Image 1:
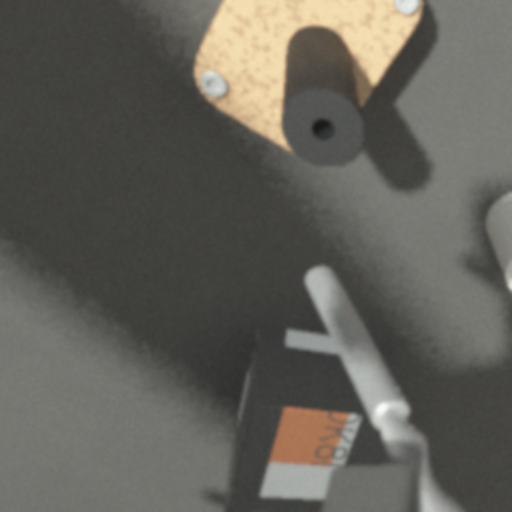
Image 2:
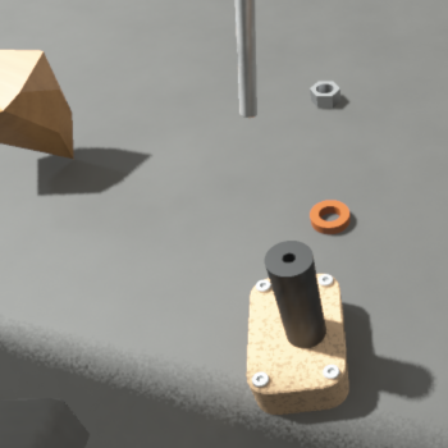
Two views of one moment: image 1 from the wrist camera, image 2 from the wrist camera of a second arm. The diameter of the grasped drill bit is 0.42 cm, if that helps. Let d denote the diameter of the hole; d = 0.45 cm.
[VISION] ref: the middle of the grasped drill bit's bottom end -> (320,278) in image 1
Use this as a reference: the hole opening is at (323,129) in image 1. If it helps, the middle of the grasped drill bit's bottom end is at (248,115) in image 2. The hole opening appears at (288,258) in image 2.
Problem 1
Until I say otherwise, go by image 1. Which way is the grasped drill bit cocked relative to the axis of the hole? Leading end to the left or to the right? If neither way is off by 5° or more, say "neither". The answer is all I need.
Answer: left
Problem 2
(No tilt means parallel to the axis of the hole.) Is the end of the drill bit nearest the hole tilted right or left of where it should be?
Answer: left
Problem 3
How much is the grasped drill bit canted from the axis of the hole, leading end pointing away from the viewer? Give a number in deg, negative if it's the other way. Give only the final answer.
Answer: 3
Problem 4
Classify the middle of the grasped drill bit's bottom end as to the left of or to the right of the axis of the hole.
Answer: left
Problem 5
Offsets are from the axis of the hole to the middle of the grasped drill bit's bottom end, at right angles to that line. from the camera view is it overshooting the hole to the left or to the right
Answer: to the left
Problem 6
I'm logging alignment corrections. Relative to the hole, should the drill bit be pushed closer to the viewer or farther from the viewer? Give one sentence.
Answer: It should be pushed farther from the viewer.
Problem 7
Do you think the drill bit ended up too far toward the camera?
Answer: Yes
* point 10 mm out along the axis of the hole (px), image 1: (324,150)
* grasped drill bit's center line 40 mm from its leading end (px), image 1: (427,485)
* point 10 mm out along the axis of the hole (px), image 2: (283,236)
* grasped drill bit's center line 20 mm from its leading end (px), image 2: (245,27)
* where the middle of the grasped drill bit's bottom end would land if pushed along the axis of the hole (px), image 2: (284,259)
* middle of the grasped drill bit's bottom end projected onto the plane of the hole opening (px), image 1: (315,125)
